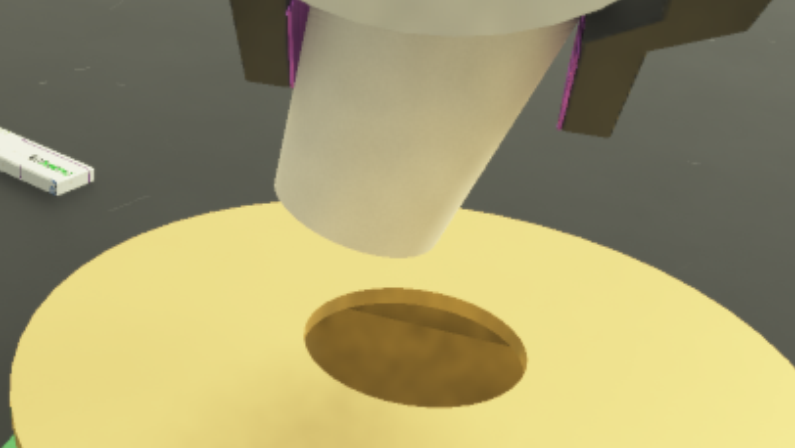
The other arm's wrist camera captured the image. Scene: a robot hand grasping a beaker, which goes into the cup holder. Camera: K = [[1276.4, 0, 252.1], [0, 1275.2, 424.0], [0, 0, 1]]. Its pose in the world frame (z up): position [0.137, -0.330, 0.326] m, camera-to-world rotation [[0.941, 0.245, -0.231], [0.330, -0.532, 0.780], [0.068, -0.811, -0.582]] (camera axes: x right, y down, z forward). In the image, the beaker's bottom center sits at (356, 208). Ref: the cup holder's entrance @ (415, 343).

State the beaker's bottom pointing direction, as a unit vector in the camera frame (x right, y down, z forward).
[-0.29, 0.75, 0.60]
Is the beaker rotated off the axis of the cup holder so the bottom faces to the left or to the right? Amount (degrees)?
Left, 13°
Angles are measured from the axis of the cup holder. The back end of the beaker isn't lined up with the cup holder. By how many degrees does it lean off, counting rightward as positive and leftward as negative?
+13°
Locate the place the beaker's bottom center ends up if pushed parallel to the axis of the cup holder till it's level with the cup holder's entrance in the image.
(341, 333)
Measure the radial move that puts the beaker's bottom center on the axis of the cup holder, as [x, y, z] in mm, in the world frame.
[16.7, 3.0, 0.0]
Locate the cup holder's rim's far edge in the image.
(420, 289)
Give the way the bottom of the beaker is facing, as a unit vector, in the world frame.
[-0.23, -0.03, -0.97]
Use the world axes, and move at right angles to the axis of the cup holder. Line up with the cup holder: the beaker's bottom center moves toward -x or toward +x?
+x
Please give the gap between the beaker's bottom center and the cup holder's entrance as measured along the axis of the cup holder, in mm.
31 mm
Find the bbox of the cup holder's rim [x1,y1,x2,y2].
[304, 287, 527, 407]
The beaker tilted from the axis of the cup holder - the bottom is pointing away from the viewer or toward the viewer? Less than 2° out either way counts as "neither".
neither
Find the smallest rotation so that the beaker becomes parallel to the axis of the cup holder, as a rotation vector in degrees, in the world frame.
[2, -13, 0]
